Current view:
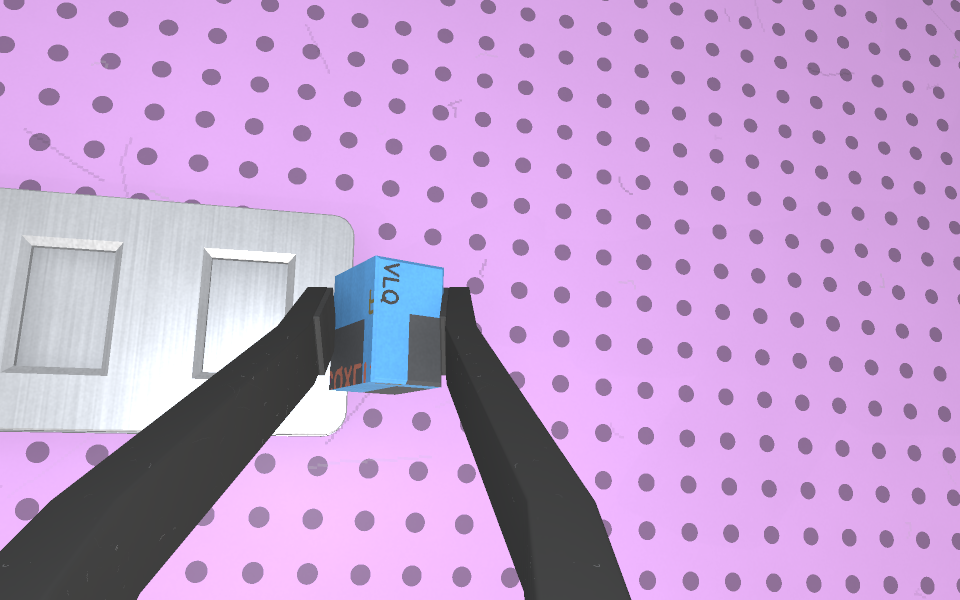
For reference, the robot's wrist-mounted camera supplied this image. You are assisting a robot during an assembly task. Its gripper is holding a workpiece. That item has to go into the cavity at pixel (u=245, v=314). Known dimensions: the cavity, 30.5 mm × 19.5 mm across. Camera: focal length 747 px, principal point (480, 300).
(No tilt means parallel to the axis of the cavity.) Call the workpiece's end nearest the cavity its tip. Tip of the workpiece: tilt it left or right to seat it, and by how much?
Right by 20°

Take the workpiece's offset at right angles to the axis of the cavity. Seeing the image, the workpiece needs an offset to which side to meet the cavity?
The left

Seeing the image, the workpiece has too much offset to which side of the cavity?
The right

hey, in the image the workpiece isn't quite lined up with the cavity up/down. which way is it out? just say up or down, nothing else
down

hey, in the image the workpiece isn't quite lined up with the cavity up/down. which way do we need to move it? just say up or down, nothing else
up

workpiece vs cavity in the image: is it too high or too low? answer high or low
low
